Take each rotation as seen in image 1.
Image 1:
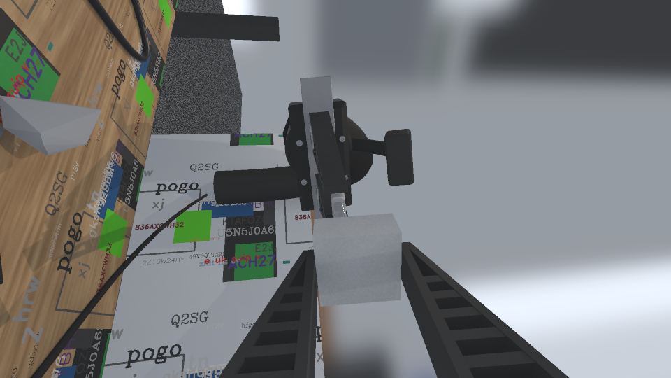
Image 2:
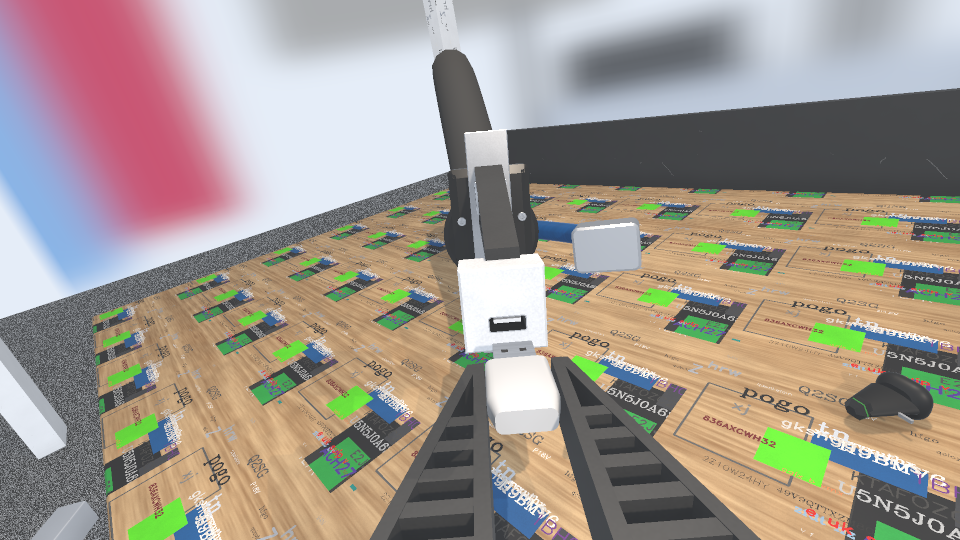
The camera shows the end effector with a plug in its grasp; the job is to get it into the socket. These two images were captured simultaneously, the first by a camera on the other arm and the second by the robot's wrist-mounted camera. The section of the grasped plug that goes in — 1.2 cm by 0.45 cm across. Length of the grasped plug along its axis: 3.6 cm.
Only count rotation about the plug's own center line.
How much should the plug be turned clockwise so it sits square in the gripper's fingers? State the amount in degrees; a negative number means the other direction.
0
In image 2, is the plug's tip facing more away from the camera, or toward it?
away
